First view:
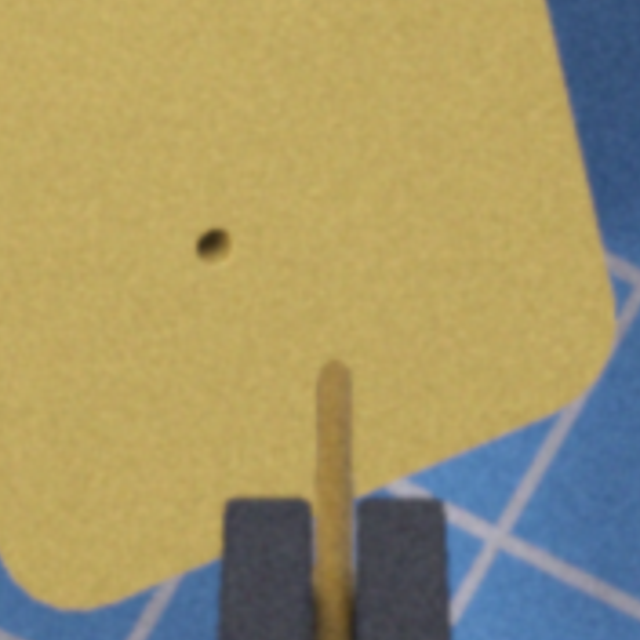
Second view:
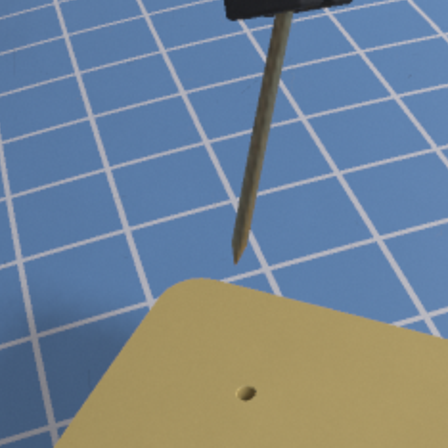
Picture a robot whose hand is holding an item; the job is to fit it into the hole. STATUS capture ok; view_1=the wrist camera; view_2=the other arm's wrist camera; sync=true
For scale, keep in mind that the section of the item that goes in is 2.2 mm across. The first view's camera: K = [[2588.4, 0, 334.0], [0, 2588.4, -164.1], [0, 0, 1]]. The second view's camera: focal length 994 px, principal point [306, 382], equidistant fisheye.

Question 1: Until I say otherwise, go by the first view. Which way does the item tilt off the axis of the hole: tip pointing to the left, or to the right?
Right

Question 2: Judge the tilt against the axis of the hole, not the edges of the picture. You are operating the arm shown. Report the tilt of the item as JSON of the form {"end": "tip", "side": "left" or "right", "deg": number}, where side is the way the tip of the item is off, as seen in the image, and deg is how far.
{"end": "tip", "side": "right", "deg": 22}

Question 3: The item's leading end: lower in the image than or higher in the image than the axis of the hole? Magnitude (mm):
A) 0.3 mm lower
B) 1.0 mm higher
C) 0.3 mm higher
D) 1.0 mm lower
B
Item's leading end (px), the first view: [334, 360]
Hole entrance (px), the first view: [215, 247]
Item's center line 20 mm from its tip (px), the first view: [334, 471]
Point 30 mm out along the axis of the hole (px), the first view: [363, 384]
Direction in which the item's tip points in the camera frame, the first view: [0.00, -0.13, 0.99]
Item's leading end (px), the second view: [235, 264]
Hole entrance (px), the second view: [246, 392]
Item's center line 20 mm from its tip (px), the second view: [260, 133]
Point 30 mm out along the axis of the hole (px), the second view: [222, 254]
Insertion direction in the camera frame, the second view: [0.06, 0.65, 0.76]
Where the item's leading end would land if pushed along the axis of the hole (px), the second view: [255, 391]
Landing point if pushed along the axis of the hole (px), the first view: [201, 237]
